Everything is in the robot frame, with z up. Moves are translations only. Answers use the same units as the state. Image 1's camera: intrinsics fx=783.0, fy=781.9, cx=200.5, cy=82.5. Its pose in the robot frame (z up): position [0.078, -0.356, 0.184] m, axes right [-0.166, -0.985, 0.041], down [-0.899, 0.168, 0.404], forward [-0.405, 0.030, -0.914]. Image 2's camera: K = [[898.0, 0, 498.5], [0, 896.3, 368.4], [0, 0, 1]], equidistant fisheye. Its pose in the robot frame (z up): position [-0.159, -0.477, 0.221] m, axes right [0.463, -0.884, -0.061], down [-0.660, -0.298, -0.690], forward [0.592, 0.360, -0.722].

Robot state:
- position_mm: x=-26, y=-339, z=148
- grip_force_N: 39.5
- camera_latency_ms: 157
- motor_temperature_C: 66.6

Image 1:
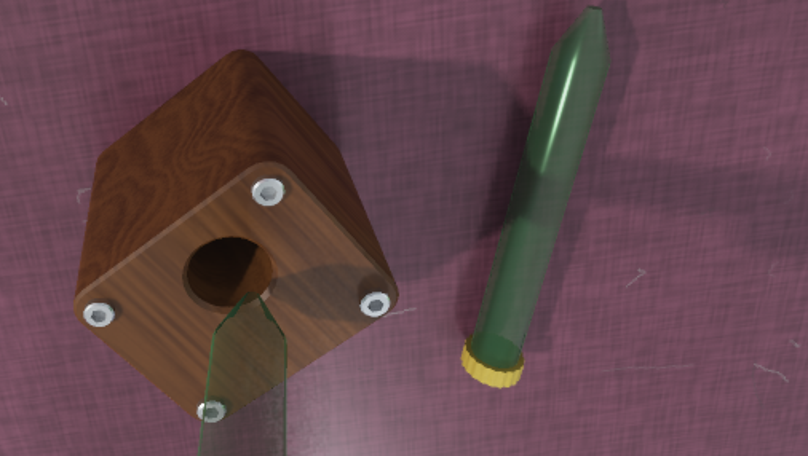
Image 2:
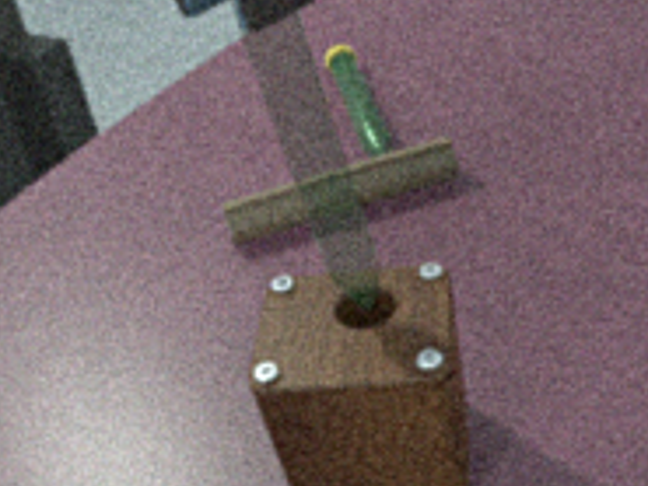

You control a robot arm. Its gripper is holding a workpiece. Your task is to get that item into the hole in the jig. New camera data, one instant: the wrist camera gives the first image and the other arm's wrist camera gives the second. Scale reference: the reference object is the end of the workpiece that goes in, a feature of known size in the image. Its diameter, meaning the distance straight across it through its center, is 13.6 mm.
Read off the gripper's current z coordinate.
148
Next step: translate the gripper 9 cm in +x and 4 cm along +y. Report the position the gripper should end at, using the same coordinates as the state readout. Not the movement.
x=64, y=-299, z=148
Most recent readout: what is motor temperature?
66.6 C
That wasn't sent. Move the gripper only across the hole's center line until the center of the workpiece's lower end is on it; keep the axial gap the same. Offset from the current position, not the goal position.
x=3, y=4, z=0
